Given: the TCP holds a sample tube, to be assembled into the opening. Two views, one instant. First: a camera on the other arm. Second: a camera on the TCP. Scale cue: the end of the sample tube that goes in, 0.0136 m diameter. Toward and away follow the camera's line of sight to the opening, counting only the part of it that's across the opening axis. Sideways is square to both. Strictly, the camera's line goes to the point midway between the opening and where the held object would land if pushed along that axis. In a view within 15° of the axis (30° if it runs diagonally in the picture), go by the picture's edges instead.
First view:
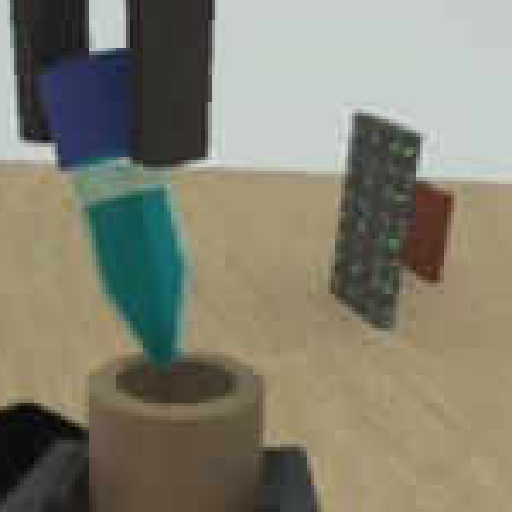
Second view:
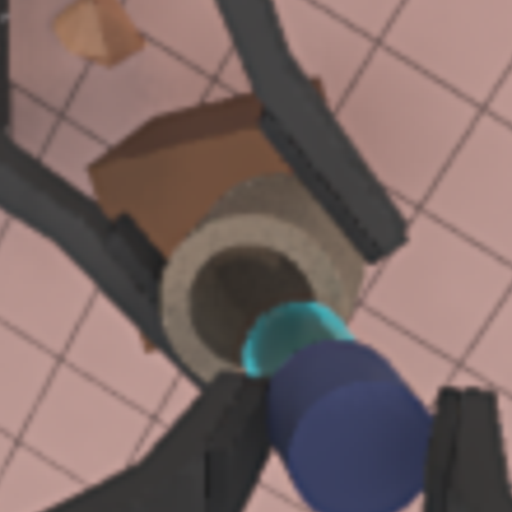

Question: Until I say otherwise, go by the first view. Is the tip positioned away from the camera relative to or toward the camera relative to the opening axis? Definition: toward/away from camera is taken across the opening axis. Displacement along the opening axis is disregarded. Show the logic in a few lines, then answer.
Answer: The first view: tip at [166, 365], opening at [176, 380]
The second view: tip at [278, 323], opening at [251, 307]
Let g be the gap along the axis, d the offset away from the first view's camera, and s the offset to the right in the first view
s ≈ -1.4 mm
In the first view it looks 2.1 mm out along the axis: 0.93 g + 0.37 d = 2.1
In the second view it looks 4.1 mm across the axis (right is positive): 0.96 d - 0.29 s = 4.1
Solving: g = 0.7 mm, d = 3.8 mm
Answer: away
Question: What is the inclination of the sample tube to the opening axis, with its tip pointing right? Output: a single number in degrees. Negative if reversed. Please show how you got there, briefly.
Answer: Tip at [166, 365]
30 mm back along its center line: [115, 161]
If it were straight, that would be at [169, 158]
The difference has a component of 55.6 px left
At about 7.18 px/mm, that's 55.6 / 7.18 = 7.7 mm
Its rear end leans asin(7.7 / 30) = 15° that way, so its tip points right
Answer: +15
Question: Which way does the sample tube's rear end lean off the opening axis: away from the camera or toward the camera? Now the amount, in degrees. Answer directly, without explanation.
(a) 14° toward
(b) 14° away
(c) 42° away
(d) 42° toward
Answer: b
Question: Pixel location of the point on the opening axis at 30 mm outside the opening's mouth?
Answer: [180, 169]
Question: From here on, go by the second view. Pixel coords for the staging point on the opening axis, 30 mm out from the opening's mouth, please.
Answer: [204, 388]
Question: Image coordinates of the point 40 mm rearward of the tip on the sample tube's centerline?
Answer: [354, 438]
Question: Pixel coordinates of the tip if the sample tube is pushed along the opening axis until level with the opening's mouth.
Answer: [279, 322]
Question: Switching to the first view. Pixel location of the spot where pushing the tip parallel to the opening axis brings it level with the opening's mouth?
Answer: [166, 370]
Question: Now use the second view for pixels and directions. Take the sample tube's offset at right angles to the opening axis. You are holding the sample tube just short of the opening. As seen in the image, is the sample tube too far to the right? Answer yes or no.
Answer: Yes
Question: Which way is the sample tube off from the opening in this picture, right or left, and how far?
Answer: Right, 4.1 mm
